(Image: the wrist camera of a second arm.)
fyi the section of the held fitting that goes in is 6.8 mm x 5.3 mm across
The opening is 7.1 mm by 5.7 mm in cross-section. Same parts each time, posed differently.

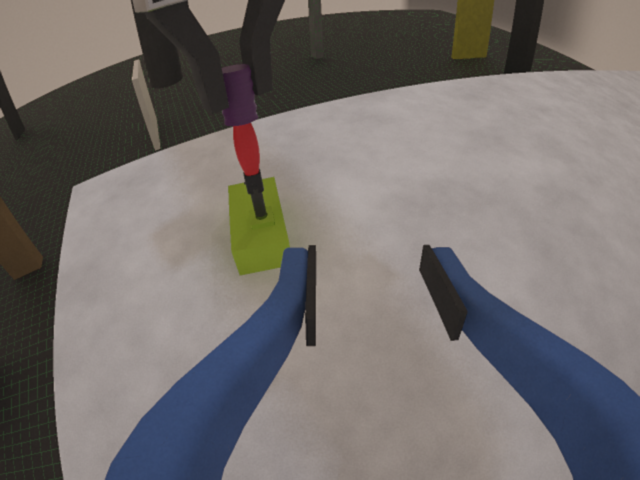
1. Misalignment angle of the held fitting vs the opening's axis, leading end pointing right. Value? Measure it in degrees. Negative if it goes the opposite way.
0.2
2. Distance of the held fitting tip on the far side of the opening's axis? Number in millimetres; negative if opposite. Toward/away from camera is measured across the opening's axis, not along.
0
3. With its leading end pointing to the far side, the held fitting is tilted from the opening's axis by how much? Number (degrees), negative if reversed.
-0.2
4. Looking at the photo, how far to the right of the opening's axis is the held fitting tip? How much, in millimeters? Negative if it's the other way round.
0
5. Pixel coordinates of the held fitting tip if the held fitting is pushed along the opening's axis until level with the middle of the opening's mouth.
(261, 215)

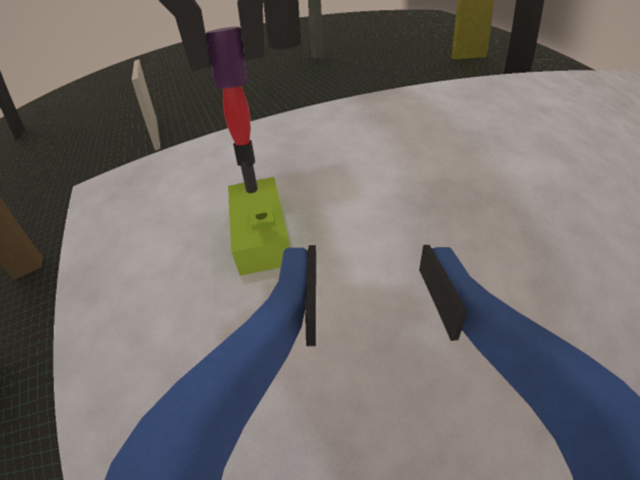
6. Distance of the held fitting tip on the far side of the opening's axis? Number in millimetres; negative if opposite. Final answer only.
-1
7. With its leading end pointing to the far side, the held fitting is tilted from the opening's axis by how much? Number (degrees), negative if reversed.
-3.0
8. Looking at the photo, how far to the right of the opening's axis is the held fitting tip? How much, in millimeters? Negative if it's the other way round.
-2
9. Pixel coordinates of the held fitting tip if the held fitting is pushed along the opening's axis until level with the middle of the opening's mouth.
(258, 216)

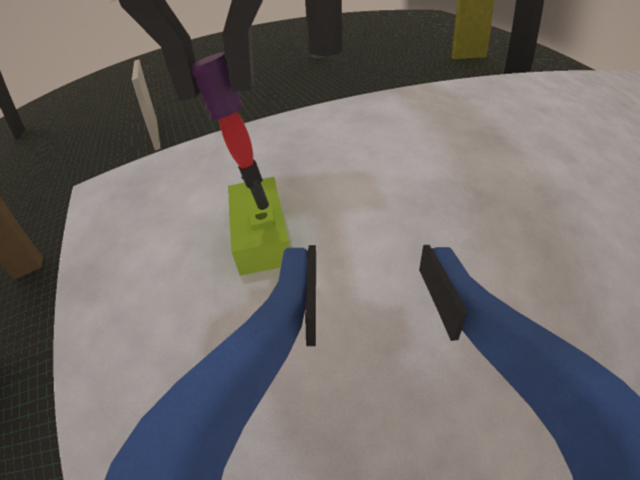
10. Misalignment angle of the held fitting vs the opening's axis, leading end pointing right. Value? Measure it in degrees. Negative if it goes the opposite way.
8.0
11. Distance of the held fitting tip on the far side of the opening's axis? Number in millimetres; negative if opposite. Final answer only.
-4
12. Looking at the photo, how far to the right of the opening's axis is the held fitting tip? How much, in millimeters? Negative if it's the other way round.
2
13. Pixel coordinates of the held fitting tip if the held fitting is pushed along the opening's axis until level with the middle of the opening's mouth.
(266, 219)

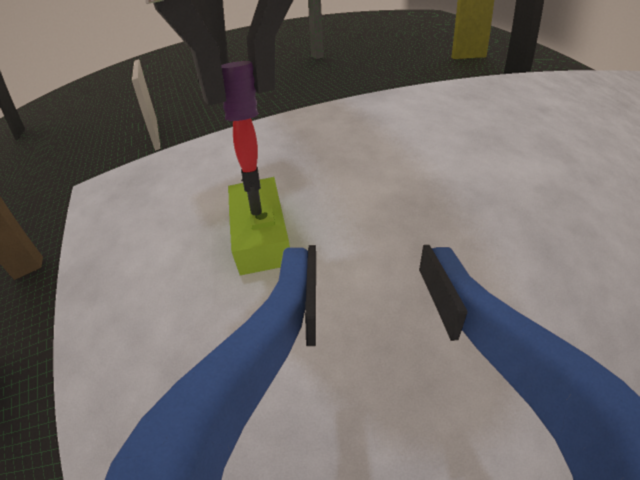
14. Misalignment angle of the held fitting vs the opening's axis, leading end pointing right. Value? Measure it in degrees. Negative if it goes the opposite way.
-2.5
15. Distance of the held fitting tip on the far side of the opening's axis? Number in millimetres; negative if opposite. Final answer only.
1
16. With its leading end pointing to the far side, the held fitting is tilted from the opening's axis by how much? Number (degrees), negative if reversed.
-2.8
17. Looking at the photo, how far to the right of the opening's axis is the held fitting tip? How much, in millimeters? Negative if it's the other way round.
-2
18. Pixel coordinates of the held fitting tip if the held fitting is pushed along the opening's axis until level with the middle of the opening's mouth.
(257, 214)

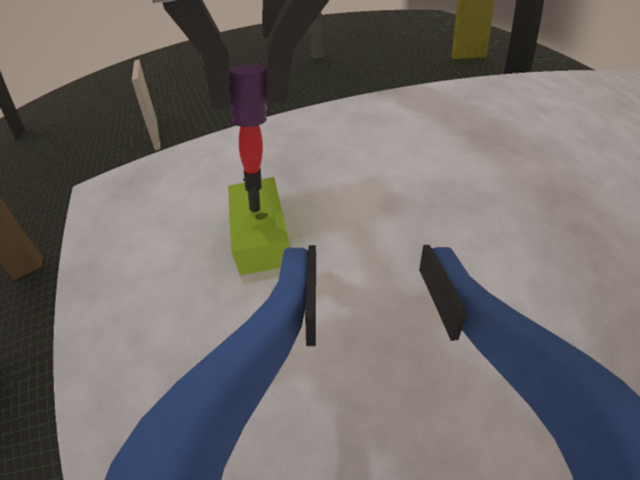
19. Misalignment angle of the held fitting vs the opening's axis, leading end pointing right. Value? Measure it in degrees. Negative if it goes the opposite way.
-6.0
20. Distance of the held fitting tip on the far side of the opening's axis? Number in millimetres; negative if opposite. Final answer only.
4
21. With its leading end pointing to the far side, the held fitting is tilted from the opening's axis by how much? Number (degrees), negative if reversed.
7.0
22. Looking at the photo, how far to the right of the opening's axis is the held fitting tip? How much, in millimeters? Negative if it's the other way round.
-3
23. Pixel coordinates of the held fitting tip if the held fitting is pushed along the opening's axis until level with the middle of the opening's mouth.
(255, 211)

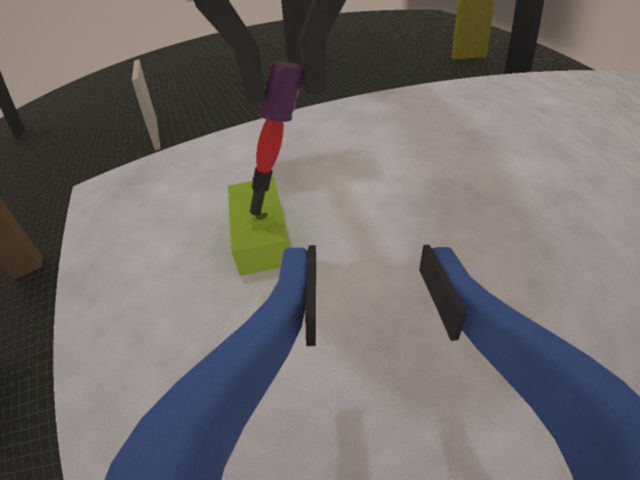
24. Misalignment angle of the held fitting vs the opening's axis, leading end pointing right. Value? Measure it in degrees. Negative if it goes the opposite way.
-18.6
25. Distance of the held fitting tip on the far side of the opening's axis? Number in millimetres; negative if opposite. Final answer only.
0
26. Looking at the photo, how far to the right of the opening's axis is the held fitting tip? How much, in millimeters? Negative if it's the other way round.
-3
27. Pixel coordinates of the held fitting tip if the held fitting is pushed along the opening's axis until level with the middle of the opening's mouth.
(256, 216)

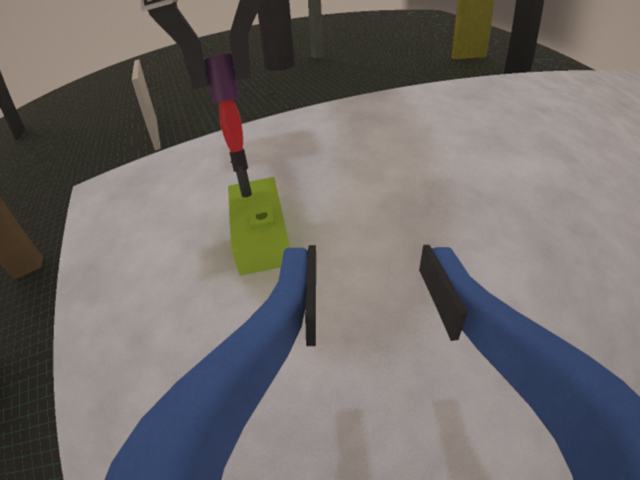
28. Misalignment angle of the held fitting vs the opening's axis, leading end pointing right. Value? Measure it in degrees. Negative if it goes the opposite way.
0.3
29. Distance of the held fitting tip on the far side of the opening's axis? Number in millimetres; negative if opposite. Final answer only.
19
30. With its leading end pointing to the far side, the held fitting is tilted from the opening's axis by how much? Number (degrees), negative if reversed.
-18.5
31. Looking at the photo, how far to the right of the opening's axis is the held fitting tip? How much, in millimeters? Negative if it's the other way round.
-6
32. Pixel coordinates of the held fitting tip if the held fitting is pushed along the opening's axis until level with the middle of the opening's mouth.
(247, 197)

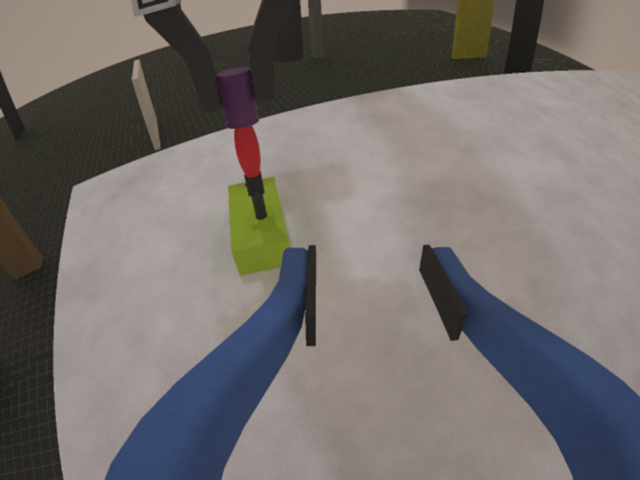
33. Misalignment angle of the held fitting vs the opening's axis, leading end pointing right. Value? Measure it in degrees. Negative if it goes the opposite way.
0.0
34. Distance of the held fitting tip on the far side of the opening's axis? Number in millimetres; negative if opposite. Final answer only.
0
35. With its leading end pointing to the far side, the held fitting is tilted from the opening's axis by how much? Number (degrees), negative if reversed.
0.0
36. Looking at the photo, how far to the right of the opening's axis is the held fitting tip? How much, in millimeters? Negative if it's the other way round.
0
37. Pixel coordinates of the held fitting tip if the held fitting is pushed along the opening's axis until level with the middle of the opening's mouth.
(261, 215)
